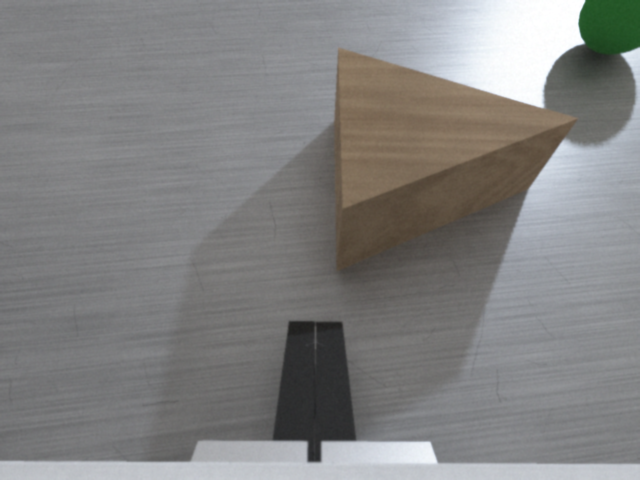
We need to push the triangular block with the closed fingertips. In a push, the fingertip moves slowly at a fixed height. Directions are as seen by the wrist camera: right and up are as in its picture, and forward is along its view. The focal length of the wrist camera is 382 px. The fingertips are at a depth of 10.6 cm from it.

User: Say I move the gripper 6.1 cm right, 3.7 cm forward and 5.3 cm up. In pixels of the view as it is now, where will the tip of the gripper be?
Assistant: [480, 172]

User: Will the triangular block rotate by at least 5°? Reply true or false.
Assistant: true

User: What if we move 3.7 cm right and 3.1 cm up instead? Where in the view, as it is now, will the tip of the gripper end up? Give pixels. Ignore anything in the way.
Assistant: [447, 229]

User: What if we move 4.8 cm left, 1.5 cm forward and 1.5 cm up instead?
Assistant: [162, 281]

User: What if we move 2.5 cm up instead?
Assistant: [315, 251]
